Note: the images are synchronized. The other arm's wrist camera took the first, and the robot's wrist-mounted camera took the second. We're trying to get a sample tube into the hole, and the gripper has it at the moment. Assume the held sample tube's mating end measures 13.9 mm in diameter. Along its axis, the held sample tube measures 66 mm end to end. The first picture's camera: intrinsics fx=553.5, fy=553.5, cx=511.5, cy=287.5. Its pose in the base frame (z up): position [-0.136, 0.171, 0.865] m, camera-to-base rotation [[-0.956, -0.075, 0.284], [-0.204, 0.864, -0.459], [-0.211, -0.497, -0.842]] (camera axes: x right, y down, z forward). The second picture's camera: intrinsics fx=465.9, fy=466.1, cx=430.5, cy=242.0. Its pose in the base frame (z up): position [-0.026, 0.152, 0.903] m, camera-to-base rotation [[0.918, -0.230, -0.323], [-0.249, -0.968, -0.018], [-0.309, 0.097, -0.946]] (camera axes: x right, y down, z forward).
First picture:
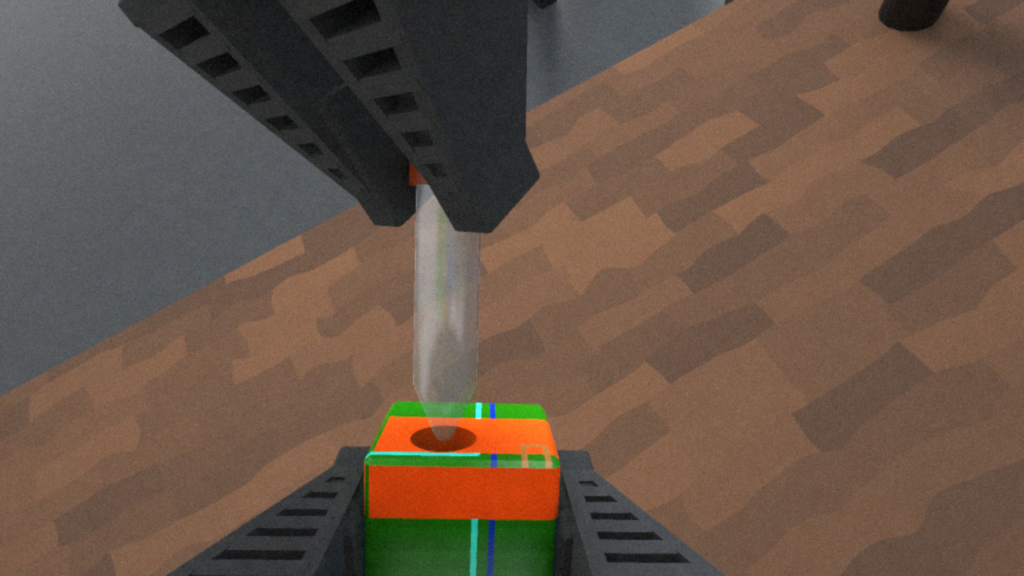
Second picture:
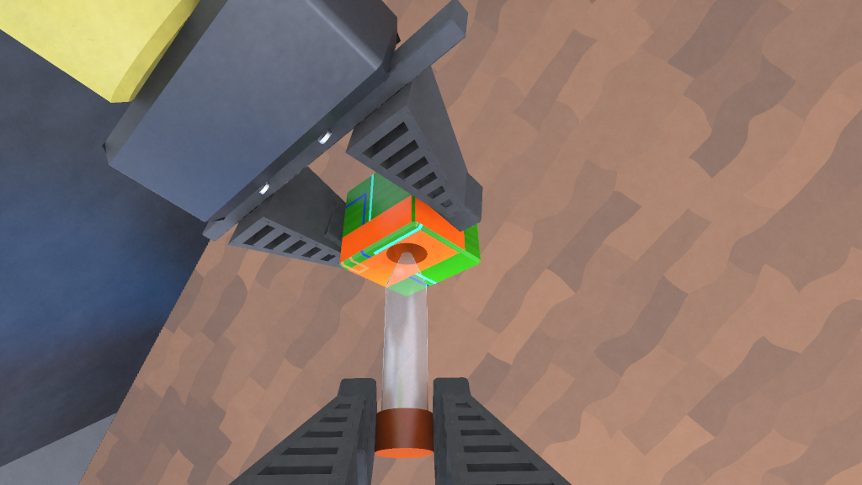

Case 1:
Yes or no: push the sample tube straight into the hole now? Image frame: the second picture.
Yes. It's lined up and straight, so push it straight in.
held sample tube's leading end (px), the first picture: x=443, y=437
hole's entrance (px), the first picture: x=443, y=437
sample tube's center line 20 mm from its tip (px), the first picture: x=445, y=350
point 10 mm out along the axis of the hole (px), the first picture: x=444, y=394
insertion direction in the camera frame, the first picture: [-0.04, 0.99, 0.13]
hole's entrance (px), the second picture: x=406, y=254
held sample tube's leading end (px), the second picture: x=406, y=254
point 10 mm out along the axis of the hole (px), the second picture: x=406, y=278
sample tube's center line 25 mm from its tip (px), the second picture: x=406, y=319
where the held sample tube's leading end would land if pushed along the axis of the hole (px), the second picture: x=406, y=254
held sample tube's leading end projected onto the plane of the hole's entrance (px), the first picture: x=443, y=437
